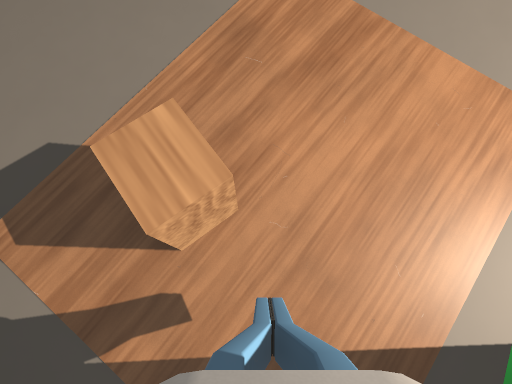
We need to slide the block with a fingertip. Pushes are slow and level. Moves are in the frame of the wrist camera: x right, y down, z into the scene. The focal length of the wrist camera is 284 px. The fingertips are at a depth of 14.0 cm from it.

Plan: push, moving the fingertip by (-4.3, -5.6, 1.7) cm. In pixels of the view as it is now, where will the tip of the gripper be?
(190, 199)

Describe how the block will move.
It slides along with almost no turn.

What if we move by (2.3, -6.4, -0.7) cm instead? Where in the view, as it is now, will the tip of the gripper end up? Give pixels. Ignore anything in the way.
(319, 183)

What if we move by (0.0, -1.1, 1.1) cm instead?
(268, 284)

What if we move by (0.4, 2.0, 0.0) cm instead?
(278, 354)
